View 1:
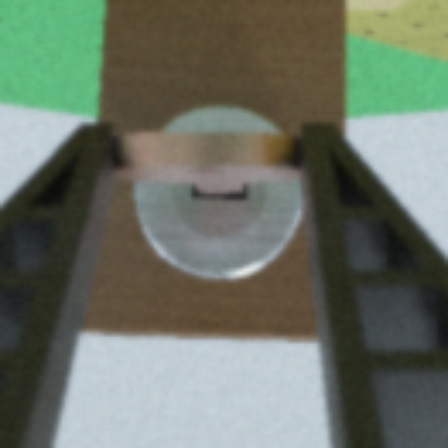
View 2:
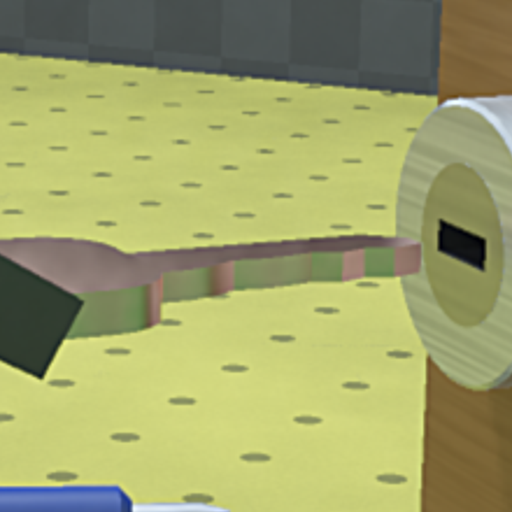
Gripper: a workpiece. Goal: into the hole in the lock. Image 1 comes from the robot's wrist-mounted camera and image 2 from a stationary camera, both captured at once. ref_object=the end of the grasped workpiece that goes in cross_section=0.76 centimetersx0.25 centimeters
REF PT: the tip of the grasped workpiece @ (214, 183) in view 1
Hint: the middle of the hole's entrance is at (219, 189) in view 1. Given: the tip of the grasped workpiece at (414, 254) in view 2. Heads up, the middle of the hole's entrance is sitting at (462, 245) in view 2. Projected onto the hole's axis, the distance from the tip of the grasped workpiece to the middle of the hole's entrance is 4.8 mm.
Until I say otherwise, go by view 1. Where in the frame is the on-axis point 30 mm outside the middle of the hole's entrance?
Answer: (215, 170)
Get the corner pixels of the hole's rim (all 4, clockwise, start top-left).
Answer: (191, 178), (247, 179), (247, 200), (191, 198)
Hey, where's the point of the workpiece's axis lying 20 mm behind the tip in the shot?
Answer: (211, 171)
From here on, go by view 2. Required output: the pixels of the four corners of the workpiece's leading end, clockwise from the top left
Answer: (407, 237), (421, 242), (420, 272), (406, 266)
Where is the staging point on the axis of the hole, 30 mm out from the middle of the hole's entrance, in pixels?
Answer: (126, 273)
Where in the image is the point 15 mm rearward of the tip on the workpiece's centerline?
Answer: (248, 268)
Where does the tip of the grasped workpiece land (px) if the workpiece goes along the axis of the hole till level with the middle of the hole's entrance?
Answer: (465, 250)
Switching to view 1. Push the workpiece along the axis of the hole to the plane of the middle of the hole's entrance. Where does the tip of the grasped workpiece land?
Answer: (215, 186)
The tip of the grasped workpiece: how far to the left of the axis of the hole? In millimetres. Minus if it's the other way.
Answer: 1
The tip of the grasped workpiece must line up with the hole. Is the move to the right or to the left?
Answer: right
